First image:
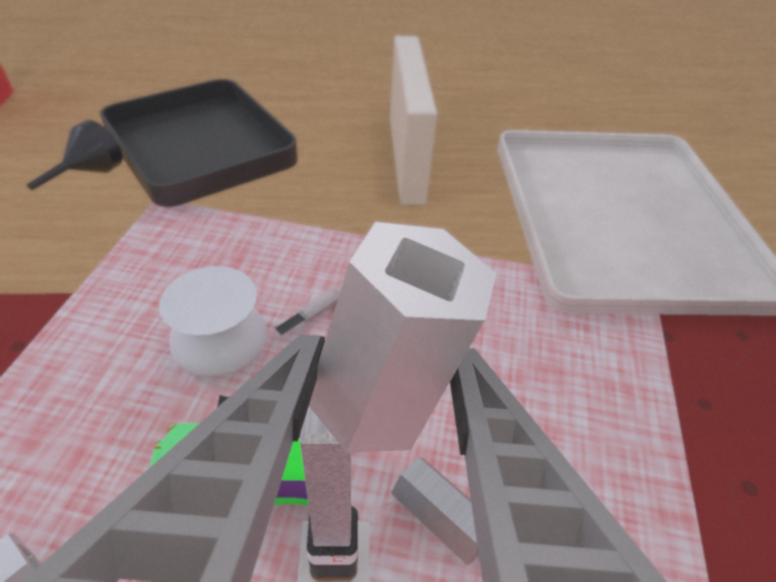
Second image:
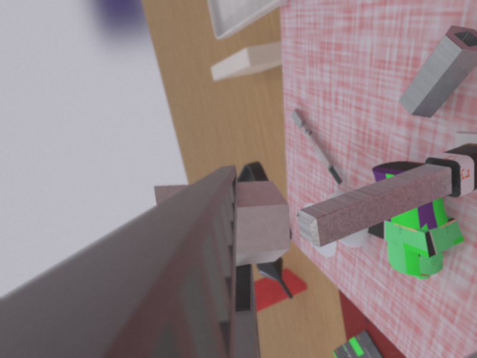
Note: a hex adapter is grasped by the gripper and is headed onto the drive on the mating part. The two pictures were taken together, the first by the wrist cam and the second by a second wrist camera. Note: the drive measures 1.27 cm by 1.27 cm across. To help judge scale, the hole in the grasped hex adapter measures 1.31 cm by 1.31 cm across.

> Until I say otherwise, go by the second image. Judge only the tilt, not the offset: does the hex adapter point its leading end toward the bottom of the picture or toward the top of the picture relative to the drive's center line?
down
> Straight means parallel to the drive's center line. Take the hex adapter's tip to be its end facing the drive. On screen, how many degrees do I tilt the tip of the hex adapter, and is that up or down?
13.6°, up
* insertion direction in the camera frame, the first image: [-0.05, 0.70, 0.72]
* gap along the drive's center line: 14.7 mm
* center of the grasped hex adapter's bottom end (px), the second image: (274, 221)
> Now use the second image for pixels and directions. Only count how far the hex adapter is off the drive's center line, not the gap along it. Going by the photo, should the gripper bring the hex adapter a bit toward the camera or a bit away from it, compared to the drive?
A bit away from the camera, 9.2 mm.
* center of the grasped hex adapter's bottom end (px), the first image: (368, 402)
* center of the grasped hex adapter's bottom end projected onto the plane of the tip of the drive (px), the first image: (366, 434)
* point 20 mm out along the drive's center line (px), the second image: (260, 246)
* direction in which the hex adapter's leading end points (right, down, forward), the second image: [0.95, -0.04, 0.30]
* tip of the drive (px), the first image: (326, 417)
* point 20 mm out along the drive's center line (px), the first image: (323, 371)
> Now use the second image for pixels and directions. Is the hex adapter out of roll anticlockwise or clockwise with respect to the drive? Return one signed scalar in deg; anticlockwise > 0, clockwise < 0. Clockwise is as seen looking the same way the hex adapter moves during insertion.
-19.5
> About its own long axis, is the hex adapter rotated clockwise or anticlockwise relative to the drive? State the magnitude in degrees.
clockwise, 19.5°
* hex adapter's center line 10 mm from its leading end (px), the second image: (248, 223)
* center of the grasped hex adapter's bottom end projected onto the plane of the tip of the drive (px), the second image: (308, 208)
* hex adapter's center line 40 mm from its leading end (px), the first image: (423, 275)
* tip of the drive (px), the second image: (304, 229)
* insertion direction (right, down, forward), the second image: [0.91, -0.28, 0.31]
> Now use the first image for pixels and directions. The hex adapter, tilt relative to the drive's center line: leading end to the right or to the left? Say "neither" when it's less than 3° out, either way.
left
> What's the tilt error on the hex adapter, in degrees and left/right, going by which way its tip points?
13.4° left
